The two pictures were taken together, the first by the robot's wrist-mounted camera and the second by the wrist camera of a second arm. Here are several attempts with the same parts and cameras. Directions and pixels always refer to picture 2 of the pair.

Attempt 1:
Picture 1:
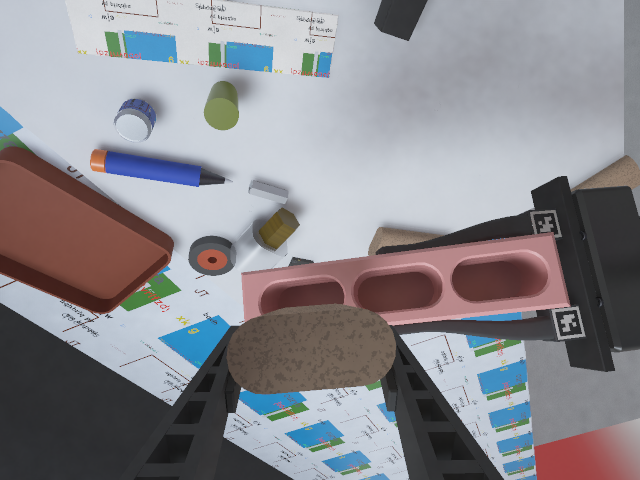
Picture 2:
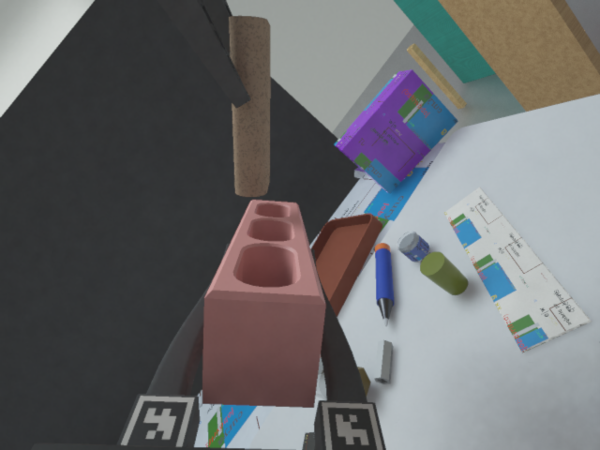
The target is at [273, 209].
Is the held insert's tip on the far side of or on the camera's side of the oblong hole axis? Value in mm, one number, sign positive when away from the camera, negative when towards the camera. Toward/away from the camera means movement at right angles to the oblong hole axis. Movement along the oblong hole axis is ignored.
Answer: -5.9

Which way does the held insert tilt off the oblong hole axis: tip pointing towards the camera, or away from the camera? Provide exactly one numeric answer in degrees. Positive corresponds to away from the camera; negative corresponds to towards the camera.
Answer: 10

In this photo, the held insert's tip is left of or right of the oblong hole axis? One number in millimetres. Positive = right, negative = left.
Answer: -12.8

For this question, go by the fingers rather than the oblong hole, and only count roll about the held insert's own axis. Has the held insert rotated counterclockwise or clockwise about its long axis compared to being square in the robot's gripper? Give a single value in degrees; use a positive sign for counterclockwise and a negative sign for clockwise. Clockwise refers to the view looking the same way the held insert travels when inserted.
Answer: 4

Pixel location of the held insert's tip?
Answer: [253, 185]

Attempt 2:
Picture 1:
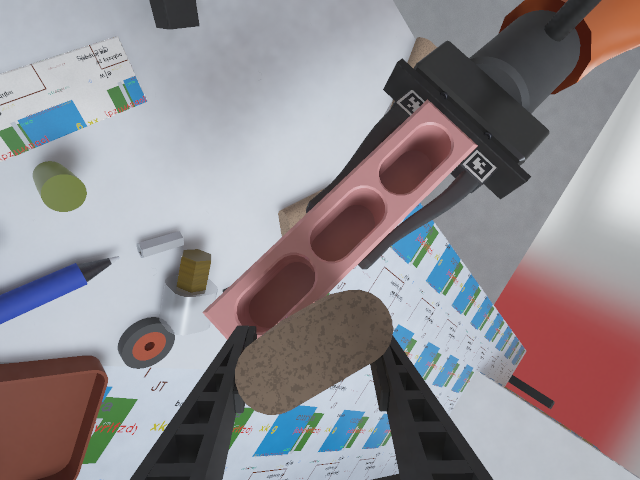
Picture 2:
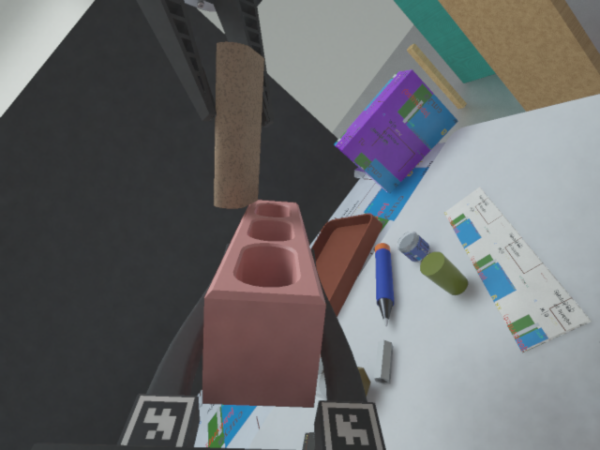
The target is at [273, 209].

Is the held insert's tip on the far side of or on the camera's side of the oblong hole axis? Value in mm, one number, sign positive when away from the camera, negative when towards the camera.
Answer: -0.9

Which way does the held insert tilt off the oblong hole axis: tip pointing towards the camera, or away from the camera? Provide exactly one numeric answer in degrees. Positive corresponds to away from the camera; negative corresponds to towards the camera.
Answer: 0

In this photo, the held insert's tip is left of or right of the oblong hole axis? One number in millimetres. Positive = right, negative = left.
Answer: -22.1

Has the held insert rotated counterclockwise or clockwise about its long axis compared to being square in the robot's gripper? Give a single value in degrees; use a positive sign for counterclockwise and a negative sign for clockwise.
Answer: 29

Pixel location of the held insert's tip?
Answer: [237, 202]

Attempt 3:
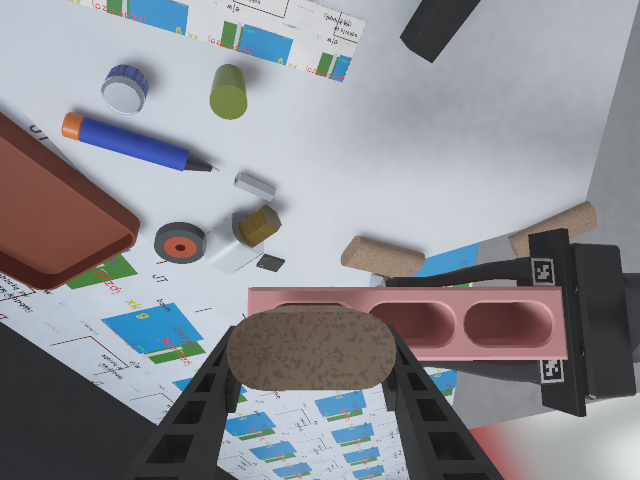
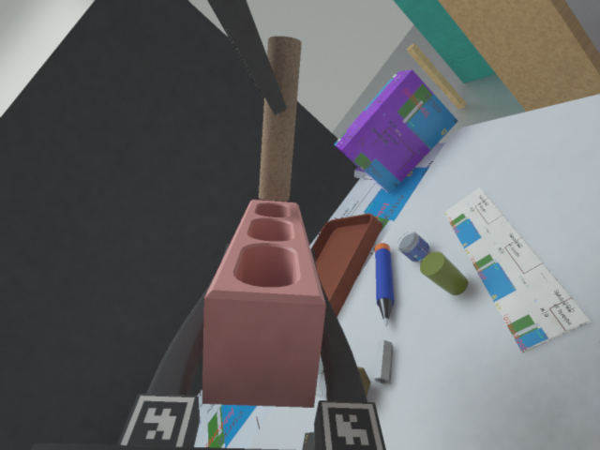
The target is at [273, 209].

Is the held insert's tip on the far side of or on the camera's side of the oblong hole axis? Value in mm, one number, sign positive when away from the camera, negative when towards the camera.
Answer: 0.0

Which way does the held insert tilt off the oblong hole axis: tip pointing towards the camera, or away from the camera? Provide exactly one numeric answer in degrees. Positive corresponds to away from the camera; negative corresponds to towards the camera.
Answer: 0

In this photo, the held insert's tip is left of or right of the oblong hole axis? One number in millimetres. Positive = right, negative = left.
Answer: 0.0

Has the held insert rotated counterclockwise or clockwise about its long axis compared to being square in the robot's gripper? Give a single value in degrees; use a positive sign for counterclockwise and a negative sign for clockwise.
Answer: 0

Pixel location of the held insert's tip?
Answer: [274, 195]

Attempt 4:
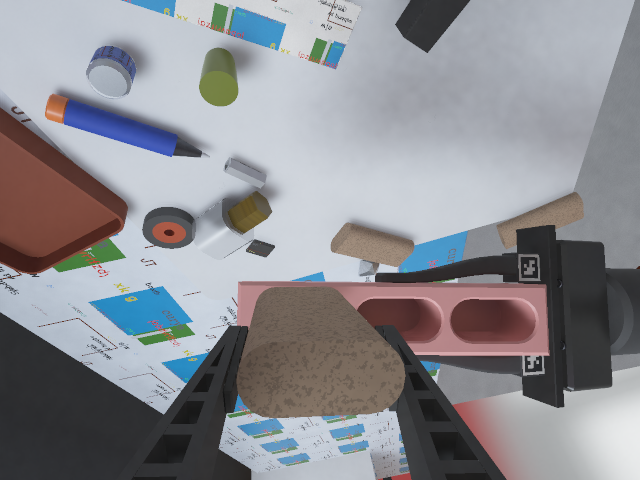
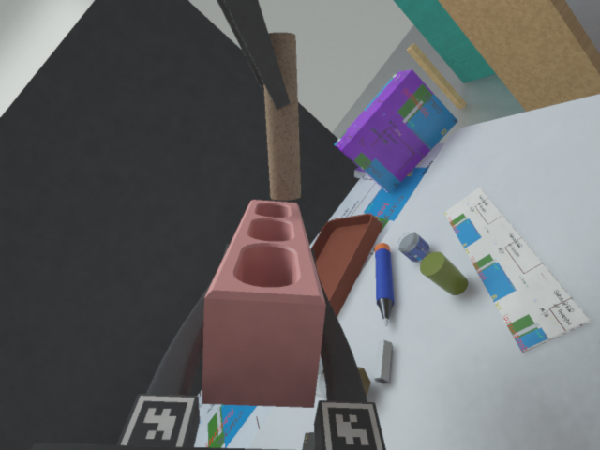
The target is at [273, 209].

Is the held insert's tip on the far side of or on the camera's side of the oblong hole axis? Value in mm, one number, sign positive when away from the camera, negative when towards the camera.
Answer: 0.4

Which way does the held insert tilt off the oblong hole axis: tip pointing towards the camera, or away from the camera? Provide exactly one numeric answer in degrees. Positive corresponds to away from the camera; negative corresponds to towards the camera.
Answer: 4

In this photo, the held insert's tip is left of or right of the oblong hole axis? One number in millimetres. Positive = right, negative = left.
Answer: 6.7

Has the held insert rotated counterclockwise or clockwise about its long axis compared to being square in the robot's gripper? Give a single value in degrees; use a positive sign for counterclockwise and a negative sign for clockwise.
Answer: 0

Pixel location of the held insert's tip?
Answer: [285, 192]
